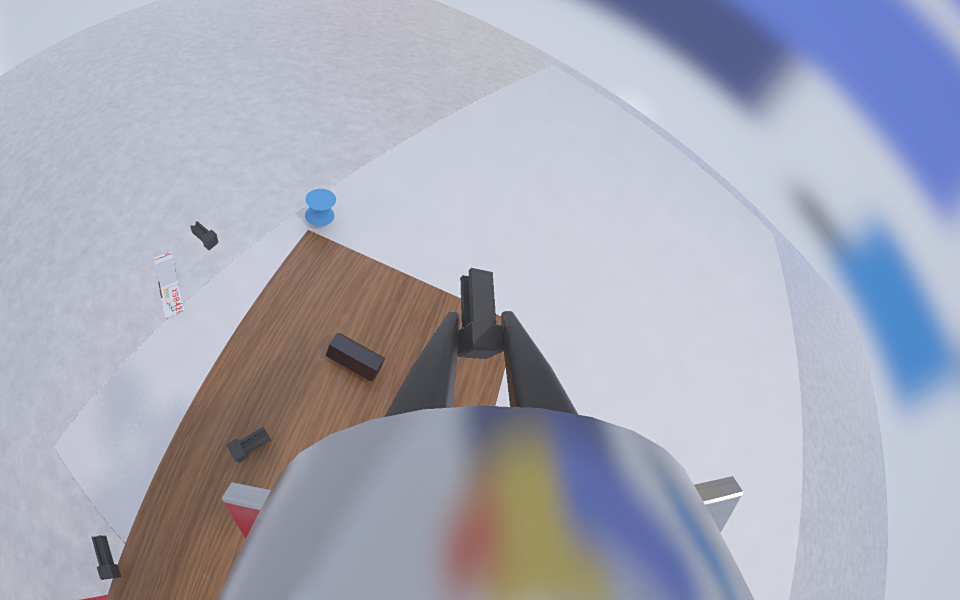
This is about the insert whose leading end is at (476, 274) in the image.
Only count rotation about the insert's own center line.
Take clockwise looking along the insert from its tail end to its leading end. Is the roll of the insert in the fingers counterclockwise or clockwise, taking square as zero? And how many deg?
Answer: Clockwise, 29 deg
